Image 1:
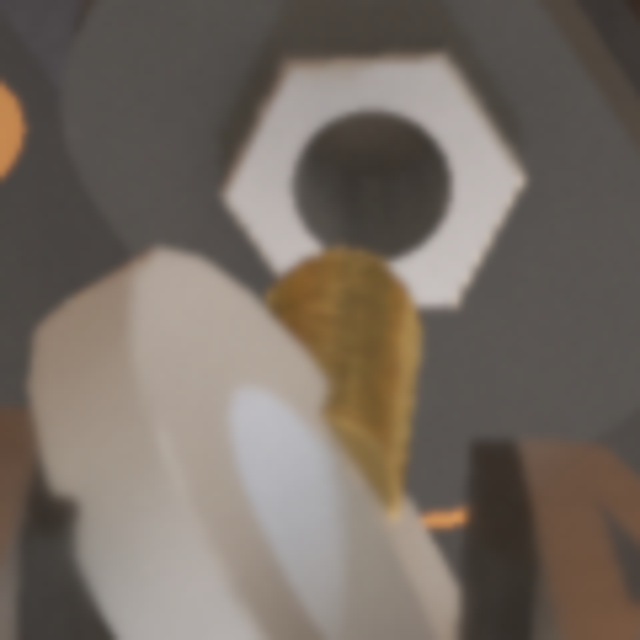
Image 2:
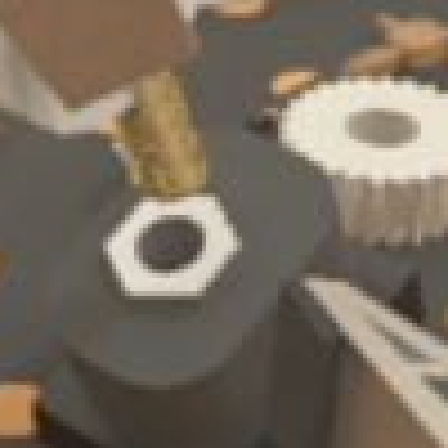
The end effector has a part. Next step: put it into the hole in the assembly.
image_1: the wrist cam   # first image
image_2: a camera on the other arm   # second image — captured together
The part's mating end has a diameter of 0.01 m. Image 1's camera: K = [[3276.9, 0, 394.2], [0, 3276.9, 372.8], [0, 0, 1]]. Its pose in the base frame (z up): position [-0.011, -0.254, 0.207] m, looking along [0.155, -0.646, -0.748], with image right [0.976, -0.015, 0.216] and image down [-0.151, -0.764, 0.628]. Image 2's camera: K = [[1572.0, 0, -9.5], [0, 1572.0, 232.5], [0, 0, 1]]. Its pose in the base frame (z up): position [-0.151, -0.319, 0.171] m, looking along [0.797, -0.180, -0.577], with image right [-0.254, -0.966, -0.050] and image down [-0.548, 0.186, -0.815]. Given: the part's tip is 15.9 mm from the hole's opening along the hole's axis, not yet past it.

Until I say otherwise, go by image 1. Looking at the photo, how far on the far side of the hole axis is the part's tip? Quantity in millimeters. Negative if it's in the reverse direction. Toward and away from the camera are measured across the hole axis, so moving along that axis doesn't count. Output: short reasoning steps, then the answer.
Image 1: leading end at [342, 321], hole at [372, 187]
Image 2: leading end at [171, 175], hole at [170, 244]
Let g be the gap along the axis, d the offset away from image 1's camera, and s the offset to the right in image 1
s ≈ -1.9 mm
In image 1 it looks 8.3 mm out along the axis: 0.3 g + 0.95 d + 0.01 s = 8.3
In image 2 it looks 8.6 mm out along the axis: 0.63 g + 0.01 d + 0.78 s = 8.6
Solving: g = 15.9 mm, d = 3.7 mm
=> 3.7

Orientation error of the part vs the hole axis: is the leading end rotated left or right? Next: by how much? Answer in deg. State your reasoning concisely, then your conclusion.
Leading end at [342, 321]
30 mm back along its center line: [308, 509]
If it were straight, that would be at [338, 512]
The difference has a component of 29.9 px left
At about 18.7 px/mm, that's 29.9 / 18.7 = 1.6 mm
Its back end leans asin(1.6 / 30) = 3° that way, so its leading end points right
=> 3° right

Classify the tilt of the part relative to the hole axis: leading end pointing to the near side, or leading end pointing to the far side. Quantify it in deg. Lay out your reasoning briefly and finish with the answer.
Leading end at [342, 321]
30 mm back along its center line: [308, 509]
If it were straight, that would be at [338, 512]
The difference has a component of 2.8 px to the near side
At about 17.19 px/mm, that's 2.8 / 17.19 = 0.2 mm
Its back end leans asin(0.2 / 30) = 0° that way
=> 0°

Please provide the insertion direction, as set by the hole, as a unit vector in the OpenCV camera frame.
[-0.01, -0.36, 0.93]

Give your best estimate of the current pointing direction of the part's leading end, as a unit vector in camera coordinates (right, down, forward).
[0.05, -0.35, 0.94]

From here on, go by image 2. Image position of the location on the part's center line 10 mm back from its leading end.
[155, 132]

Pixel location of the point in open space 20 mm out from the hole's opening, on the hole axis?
[135, 158]

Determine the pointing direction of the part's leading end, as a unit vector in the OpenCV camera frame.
[0.31, 0.55, 0.78]

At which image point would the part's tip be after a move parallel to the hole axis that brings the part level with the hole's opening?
[197, 243]

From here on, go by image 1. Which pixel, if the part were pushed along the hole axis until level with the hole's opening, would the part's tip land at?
[343, 239]
